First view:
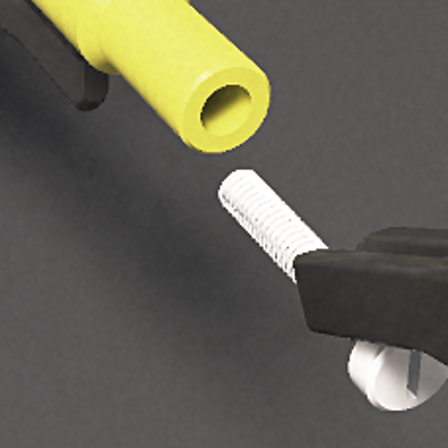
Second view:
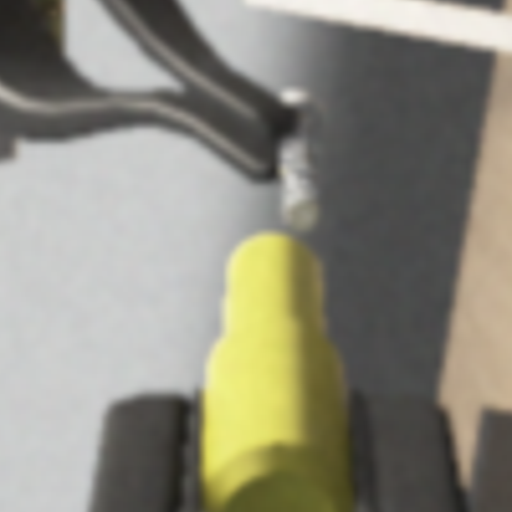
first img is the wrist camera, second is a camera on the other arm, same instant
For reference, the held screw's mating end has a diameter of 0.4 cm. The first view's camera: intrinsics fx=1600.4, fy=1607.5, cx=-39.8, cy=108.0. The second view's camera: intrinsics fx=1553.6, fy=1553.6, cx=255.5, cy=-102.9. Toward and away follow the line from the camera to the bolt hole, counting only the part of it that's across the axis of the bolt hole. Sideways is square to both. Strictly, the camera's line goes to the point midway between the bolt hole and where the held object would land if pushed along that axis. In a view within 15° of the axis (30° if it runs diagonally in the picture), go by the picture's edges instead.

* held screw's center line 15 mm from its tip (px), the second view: [298, 157]
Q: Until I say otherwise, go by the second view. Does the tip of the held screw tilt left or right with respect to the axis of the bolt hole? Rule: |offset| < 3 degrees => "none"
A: none
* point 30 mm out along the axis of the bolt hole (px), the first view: [416, 296]
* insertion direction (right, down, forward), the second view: [-0.01, 0.26, -0.97]
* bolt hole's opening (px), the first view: [226, 110]
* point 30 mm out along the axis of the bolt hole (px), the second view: [274, 155]
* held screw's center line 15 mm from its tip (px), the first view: [329, 283]
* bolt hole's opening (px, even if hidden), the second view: [275, 274]
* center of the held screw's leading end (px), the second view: [301, 215]
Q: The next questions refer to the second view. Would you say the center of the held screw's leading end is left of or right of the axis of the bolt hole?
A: right
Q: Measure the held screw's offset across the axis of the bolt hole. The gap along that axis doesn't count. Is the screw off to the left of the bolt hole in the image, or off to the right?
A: It's off to the right.
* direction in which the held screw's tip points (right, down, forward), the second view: [-0.01, 0.26, -0.97]
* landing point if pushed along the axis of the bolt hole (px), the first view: [196, 144]
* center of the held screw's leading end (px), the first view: [238, 187]
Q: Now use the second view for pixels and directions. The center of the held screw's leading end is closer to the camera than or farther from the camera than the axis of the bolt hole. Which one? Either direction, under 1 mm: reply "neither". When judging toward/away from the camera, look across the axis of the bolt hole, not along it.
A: closer
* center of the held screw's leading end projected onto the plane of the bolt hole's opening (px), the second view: [302, 249]
